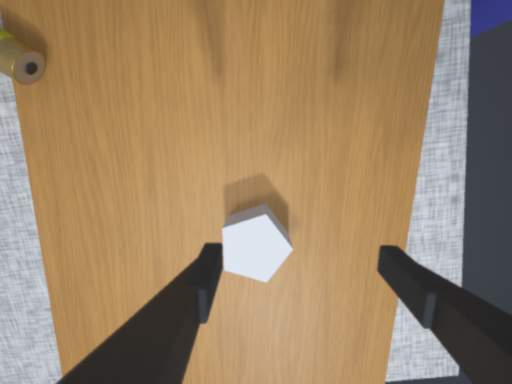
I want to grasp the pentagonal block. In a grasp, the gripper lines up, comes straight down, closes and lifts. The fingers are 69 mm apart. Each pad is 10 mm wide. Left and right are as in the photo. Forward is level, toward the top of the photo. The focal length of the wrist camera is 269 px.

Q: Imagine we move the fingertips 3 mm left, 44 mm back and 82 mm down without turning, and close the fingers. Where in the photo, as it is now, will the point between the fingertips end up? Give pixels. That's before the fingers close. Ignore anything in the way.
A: (279, 261)

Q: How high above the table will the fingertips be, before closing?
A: 19 mm

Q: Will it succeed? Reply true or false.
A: false

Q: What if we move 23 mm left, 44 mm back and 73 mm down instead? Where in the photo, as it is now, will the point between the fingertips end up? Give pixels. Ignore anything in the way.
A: (253, 266)

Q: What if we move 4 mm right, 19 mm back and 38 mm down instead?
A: (297, 257)

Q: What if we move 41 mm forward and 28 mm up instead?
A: (316, 179)

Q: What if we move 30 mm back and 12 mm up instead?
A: (301, 335)
